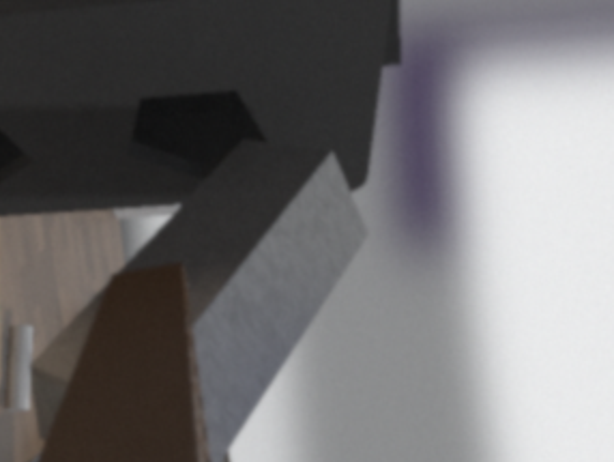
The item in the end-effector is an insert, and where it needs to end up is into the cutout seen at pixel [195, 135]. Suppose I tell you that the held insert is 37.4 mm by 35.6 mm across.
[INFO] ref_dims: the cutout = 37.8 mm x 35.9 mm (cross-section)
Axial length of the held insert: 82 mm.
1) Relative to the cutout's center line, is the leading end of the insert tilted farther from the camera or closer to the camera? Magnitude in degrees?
18 degrees farther

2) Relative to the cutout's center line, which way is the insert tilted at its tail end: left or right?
Left

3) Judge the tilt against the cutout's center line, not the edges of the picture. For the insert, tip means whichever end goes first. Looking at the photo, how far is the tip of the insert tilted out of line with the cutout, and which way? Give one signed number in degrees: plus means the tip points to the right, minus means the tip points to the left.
30°

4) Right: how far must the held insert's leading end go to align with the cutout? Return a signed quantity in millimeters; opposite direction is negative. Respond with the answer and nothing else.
-25

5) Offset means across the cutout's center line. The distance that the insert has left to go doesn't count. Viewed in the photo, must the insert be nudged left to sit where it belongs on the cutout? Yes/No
Yes

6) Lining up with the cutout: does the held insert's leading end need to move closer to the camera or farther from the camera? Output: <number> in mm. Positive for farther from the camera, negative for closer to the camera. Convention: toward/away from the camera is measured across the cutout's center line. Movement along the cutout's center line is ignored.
-5

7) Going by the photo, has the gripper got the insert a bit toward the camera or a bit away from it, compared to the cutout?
A bit away from the camera, 5 mm.

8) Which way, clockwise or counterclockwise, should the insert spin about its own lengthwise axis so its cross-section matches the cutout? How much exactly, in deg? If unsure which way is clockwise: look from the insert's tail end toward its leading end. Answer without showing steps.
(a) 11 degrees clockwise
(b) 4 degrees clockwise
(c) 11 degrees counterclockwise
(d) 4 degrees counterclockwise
a

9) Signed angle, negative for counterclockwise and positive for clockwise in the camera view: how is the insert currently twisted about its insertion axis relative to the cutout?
-11°
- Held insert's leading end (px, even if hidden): (296,197)
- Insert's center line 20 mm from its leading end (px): (258,245)
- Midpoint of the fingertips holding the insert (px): (171,352)
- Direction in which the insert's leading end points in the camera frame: [0.54, -0.56, 0.63]
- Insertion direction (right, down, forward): [0.01, -0.83, 0.56]

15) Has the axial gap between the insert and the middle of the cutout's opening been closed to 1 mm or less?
No
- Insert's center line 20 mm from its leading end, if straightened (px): (303,268)
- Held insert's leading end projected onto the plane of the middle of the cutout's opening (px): (291,141)
